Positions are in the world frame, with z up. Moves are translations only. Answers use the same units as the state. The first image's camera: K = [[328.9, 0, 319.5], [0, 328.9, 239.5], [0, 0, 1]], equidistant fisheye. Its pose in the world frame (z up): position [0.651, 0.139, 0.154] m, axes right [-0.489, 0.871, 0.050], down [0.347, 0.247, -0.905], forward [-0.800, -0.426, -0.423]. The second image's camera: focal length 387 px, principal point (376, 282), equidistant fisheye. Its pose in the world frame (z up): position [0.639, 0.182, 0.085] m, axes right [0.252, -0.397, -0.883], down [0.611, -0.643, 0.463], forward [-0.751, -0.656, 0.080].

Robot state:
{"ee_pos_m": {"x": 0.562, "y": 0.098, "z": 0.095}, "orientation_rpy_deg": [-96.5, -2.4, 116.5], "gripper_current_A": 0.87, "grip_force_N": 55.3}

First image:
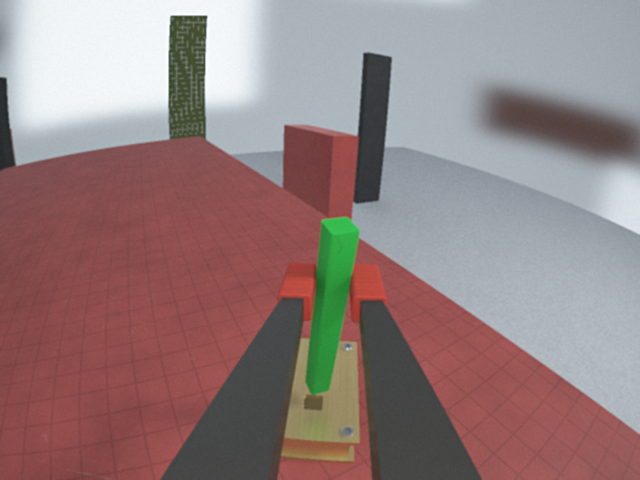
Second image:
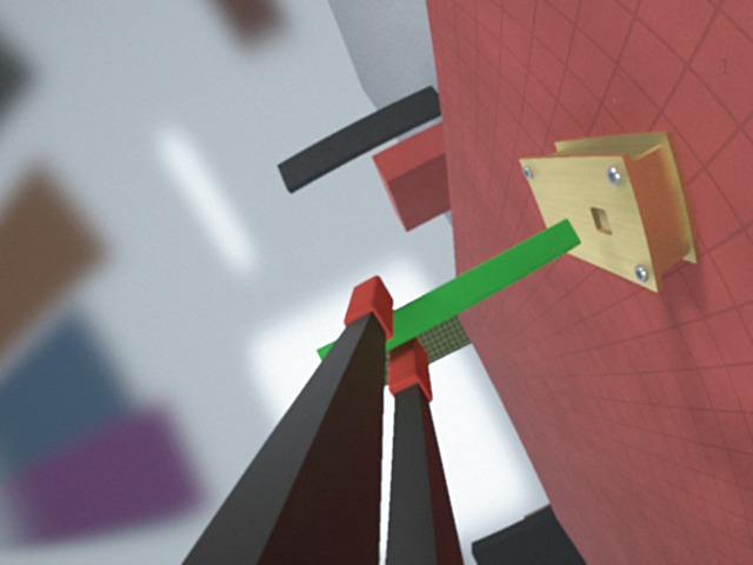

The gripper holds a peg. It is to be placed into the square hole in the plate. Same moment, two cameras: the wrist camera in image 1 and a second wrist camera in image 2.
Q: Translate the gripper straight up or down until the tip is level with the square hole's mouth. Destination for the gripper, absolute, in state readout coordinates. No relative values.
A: {"x": 0.562, "y": 0.098, "z": 0.082}
